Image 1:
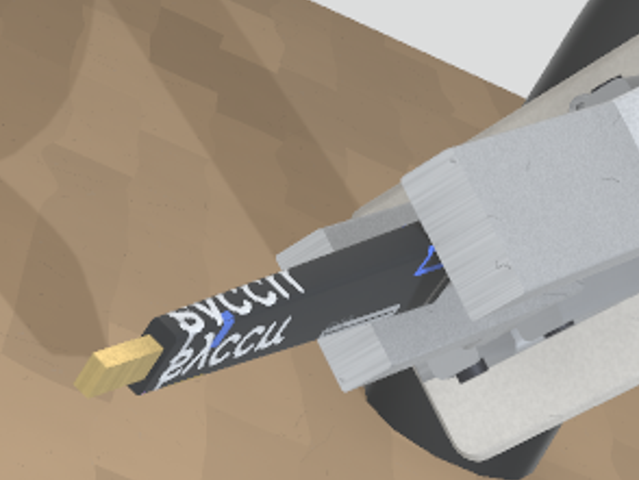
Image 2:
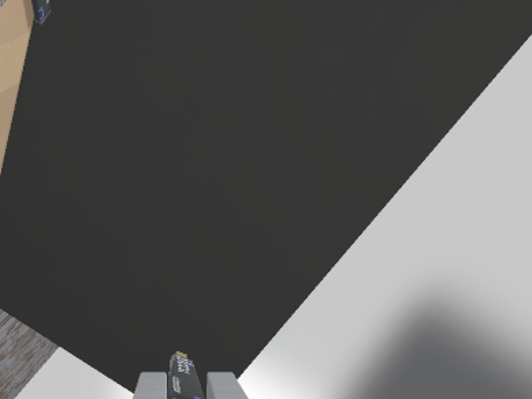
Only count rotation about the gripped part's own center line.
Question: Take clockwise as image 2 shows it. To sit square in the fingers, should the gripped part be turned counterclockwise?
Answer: Yes
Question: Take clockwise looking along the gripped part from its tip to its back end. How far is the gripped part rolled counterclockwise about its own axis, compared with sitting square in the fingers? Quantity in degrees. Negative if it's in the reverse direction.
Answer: 21
